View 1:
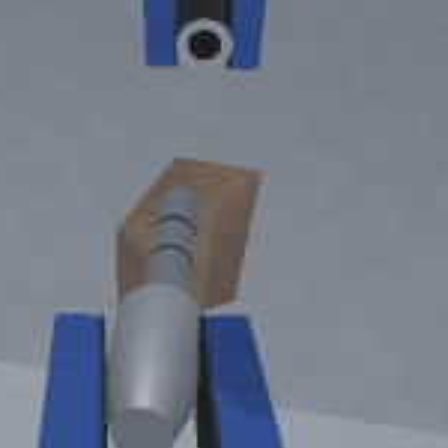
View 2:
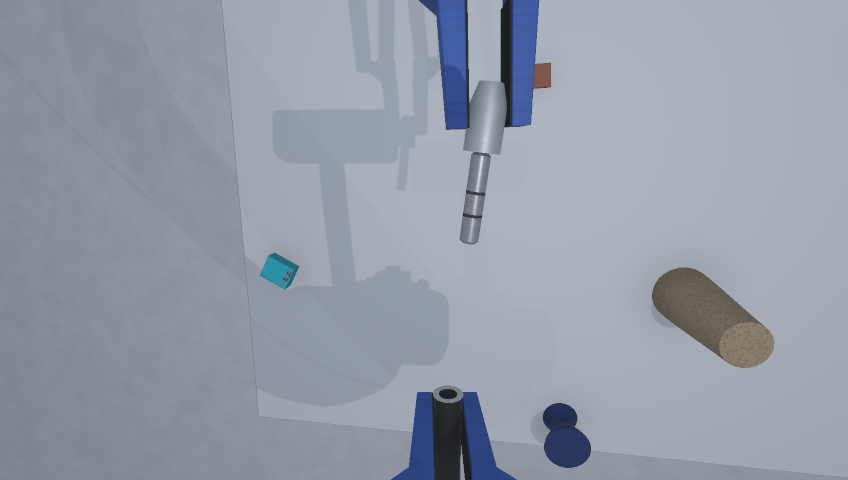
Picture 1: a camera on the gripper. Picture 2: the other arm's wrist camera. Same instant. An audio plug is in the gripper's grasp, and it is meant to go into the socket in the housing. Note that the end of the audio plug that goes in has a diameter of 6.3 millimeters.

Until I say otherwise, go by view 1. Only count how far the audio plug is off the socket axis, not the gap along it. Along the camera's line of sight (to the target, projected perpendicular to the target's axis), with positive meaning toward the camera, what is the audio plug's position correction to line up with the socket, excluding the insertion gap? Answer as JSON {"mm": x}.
{"mm": -1.0}

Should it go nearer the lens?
No

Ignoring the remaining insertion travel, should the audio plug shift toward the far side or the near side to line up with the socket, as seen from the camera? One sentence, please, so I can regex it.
It should shift toward the far side.

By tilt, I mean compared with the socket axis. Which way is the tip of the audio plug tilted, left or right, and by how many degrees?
Right, 7 degrees

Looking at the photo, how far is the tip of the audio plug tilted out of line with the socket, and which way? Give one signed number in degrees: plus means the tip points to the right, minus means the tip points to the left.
7°

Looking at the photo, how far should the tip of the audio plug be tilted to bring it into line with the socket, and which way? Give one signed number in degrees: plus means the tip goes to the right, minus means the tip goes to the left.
-7°

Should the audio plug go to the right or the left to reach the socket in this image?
The right

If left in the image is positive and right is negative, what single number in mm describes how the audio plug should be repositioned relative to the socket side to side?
-6.1 mm

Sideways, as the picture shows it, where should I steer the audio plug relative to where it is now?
Further right
